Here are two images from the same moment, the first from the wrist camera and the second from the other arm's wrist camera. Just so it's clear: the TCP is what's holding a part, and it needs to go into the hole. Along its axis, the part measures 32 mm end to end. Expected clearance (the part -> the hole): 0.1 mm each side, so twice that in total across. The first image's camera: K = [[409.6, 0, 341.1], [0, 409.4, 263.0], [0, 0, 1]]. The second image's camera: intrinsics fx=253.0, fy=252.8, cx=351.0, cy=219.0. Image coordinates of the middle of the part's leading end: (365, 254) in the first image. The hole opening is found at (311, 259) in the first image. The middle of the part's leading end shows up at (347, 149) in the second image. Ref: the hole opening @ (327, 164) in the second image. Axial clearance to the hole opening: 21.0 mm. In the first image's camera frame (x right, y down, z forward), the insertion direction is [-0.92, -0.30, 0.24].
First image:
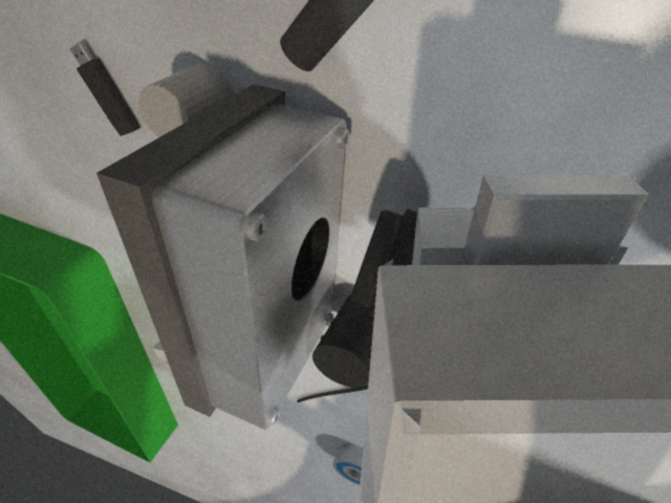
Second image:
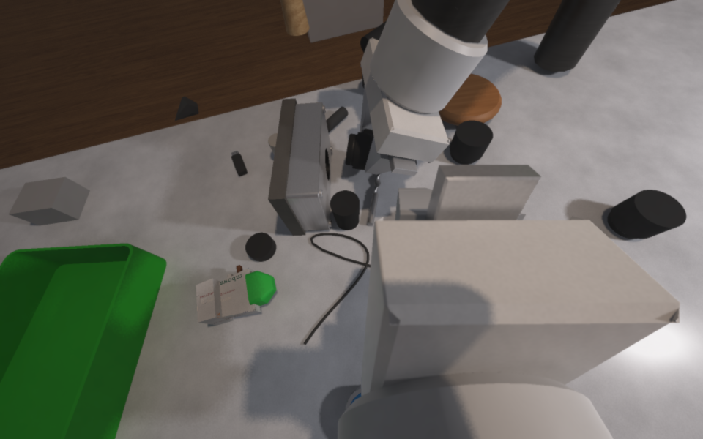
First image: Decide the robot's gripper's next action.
Tilt the part's back end 12° toward the camera, pivoting on its leading end. Move the part 7.6 mm down in the image and 13.1 mm away from the camera. Then slide it straight in.
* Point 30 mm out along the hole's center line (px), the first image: (389, 285)
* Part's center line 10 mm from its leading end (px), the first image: (395, 264)
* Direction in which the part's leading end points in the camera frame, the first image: [-0.94, -0.33, 0.03]
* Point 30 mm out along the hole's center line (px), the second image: (357, 162)
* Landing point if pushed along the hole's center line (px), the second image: (327, 150)
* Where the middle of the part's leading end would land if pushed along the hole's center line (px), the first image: (307, 235)

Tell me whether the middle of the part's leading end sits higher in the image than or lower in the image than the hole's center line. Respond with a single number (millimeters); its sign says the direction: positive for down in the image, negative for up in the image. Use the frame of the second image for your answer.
-13.8

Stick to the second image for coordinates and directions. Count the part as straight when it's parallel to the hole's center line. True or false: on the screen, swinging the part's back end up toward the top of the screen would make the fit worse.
False

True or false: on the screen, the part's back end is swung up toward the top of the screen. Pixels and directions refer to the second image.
False
